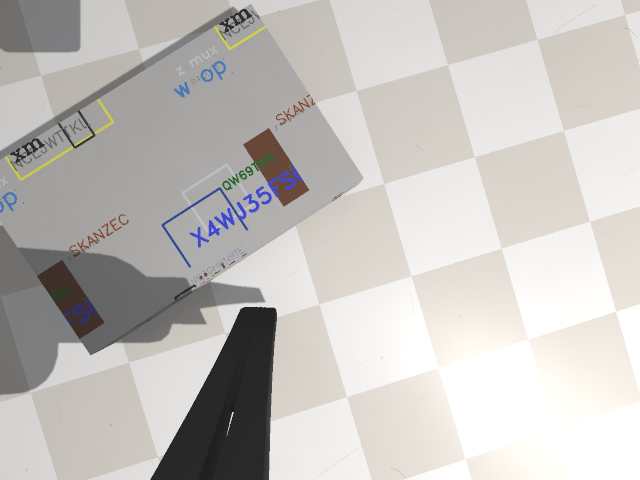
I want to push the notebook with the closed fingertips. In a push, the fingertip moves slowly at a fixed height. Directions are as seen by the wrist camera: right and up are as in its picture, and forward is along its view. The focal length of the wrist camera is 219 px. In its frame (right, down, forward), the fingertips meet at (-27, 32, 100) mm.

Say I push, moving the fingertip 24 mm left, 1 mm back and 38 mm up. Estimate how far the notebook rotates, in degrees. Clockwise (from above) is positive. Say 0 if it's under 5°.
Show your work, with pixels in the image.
The push goes from (259, 310) to (206, 226).
In the image, it goes mostly up.
The center of mass is at (180, 181).
The push's line passes through the center of mass.
Pushing up, through the center of mass, slides it with almost no turn.
Answer: 0

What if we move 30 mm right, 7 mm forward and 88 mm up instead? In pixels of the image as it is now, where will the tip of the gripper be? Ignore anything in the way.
(326, 126)
